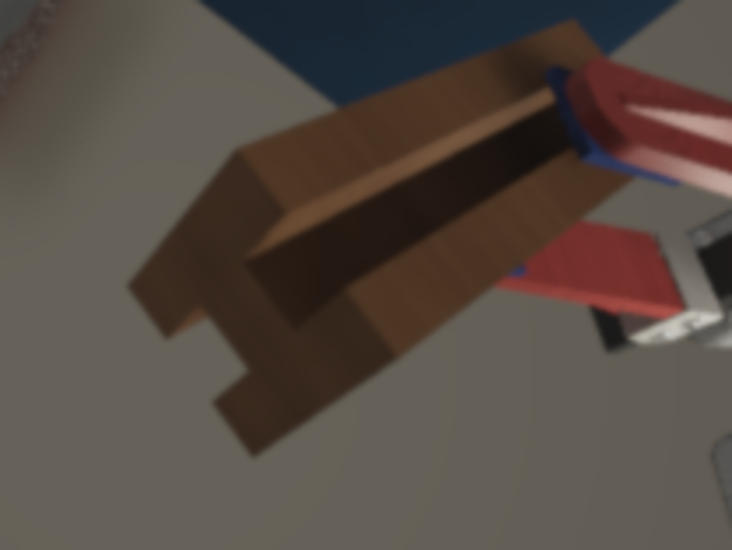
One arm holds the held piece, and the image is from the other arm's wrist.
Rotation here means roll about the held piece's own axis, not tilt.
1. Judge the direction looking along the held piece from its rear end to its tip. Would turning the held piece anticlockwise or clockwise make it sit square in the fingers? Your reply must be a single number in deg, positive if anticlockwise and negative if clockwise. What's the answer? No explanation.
4
